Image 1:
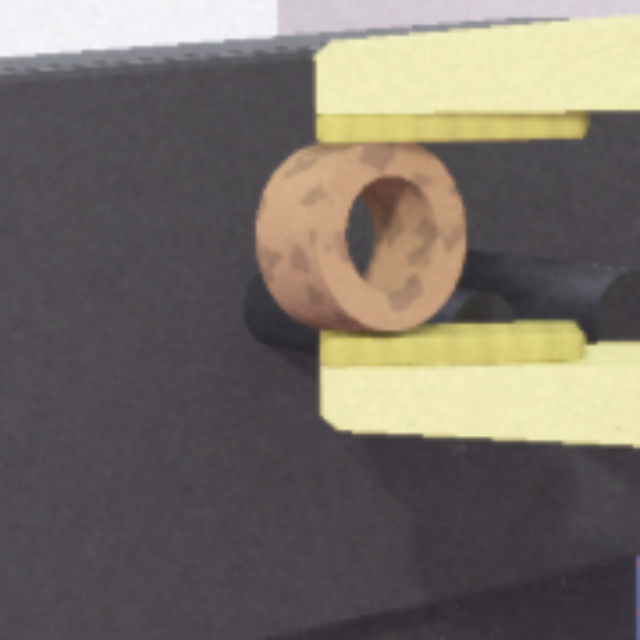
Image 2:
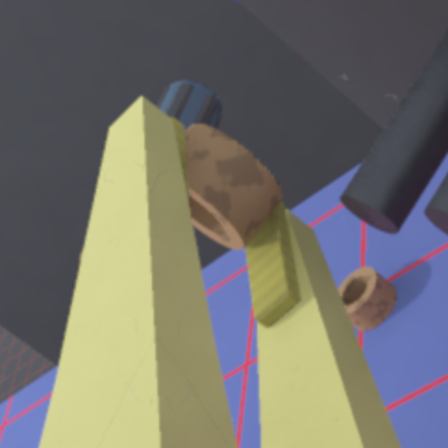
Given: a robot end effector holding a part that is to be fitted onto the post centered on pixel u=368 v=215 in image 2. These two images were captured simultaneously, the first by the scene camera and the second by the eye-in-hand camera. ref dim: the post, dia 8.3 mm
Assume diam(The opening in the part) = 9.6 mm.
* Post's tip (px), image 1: (483, 338)
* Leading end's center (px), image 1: (329, 237)
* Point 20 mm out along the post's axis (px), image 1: (636, 364)
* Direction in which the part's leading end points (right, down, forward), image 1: [-0.59, -0.10, 0.80]
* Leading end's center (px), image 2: (236, 161)
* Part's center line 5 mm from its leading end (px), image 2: (213, 190)
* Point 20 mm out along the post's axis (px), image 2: (282, 350)
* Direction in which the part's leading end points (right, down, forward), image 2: [0.63, -0.74, 0.24]
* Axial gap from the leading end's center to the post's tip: 0.9 mm
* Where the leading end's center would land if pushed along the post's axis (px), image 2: (240, 156)
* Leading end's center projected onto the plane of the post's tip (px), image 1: (322, 236)

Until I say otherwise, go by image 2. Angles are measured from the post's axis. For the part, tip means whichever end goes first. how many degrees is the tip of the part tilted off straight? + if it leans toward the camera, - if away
-2.7°

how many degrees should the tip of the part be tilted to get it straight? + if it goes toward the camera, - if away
+2.7°

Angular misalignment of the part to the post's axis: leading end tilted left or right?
Right

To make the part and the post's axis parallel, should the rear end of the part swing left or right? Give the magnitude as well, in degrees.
Right, 5.2°

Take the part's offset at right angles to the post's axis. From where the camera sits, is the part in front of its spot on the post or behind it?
behind

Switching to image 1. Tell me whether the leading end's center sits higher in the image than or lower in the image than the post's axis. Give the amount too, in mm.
Higher, 6.7 mm

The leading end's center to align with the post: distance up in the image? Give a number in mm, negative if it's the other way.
-6.7
